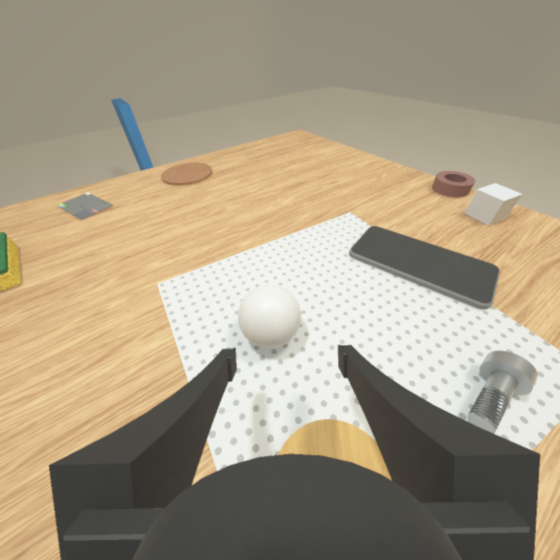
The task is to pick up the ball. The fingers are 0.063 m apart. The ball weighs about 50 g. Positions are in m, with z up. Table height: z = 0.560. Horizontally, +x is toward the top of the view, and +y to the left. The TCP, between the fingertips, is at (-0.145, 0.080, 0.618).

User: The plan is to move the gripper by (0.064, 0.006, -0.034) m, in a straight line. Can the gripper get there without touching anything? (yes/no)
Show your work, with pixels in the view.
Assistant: Path of the gripper's tip: (286, 357) to (279, 309)
Height above the table: 0.058 m to 0.024 m
After 0.048 m, a finger hits the ball at (242, 324).
Answer: no

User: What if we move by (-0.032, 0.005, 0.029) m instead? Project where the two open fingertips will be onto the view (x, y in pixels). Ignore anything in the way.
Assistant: (207, 392) and (345, 389)

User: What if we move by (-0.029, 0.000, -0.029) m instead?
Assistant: (238, 423) and (339, 421)

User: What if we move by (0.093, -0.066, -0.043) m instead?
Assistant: (320, 291) and (384, 289)

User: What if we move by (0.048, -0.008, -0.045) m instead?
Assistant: (259, 333) and (331, 330)

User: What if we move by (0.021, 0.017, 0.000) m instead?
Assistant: (215, 330) and (307, 327)

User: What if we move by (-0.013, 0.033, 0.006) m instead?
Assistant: (175, 375) and (284, 372)

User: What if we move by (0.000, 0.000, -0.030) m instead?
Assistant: (243, 378) and (332, 376)

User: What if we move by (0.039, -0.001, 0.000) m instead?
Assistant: (244, 309) and (330, 306)
